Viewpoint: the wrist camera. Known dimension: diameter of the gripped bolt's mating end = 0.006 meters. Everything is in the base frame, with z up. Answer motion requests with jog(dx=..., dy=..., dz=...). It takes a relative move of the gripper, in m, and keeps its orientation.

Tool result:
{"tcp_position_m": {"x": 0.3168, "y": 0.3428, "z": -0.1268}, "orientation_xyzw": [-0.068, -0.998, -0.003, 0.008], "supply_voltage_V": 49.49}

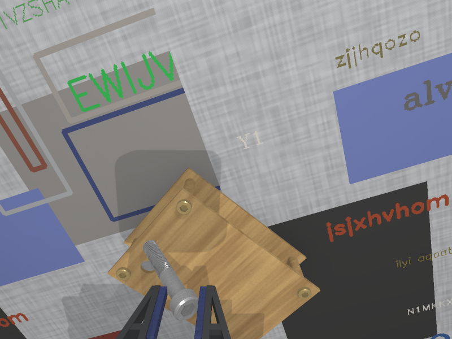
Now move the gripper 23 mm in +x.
jog(dx=0.0230, dy=0.0000, dz=0.0000)
